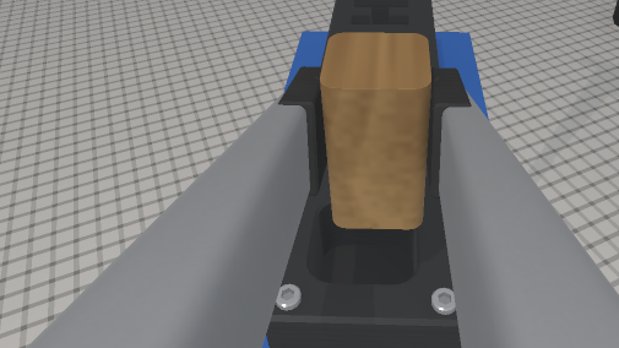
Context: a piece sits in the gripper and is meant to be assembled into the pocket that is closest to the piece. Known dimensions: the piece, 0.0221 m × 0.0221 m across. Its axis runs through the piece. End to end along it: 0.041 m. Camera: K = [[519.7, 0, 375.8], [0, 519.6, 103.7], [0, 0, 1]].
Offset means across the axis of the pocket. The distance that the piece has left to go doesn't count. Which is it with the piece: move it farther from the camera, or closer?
Move it farther from the camera, 0.8 mm.

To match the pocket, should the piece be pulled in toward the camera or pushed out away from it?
Pushed out

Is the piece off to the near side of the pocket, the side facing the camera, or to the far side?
near

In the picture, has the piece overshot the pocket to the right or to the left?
It has overshot to the right.

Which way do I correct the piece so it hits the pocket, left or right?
left
